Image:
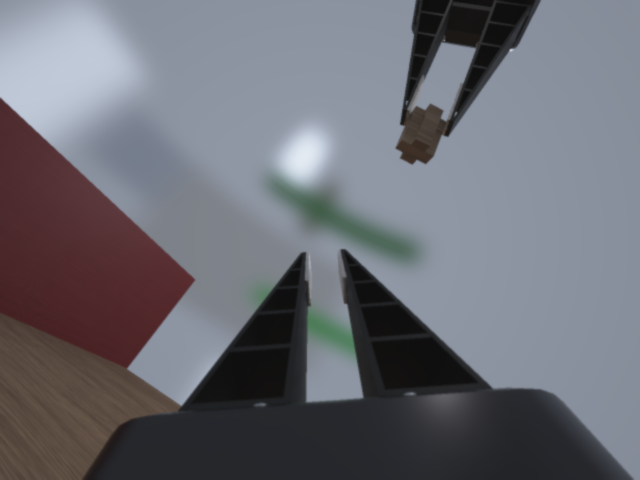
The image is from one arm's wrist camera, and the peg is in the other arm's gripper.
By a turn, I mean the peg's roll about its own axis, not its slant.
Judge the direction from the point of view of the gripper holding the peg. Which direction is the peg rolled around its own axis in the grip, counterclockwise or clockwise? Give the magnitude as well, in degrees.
Counterclockwise, 18.1 degrees
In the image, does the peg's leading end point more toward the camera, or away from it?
Toward
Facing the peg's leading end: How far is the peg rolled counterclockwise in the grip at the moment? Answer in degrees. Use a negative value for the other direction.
-18.1
